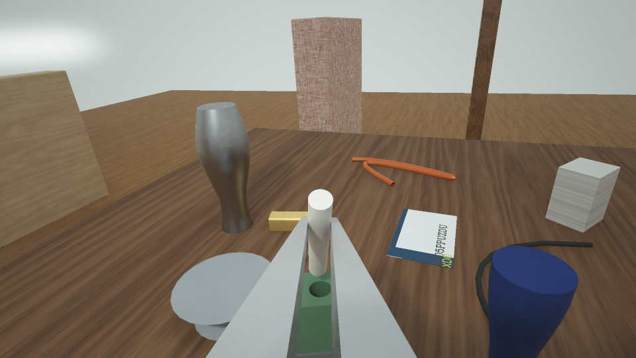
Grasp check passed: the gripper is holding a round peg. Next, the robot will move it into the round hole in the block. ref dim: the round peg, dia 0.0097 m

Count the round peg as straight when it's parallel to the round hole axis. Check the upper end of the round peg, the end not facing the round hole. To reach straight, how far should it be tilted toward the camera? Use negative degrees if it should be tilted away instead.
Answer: -28°
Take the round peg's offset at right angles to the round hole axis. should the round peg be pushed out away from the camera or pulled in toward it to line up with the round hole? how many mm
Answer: pulled in toward the camera, 4.2 mm
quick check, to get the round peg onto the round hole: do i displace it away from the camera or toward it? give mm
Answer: toward the camera, 4.2 mm
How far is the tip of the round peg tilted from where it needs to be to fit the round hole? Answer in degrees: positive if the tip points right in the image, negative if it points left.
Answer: -3°
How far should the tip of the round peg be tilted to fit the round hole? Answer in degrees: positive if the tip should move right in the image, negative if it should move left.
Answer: +3°
